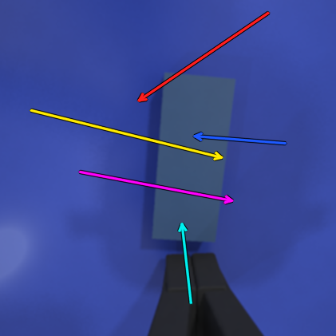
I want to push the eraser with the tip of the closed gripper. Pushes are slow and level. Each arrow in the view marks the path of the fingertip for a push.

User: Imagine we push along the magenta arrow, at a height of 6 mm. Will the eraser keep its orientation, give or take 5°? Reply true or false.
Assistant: false
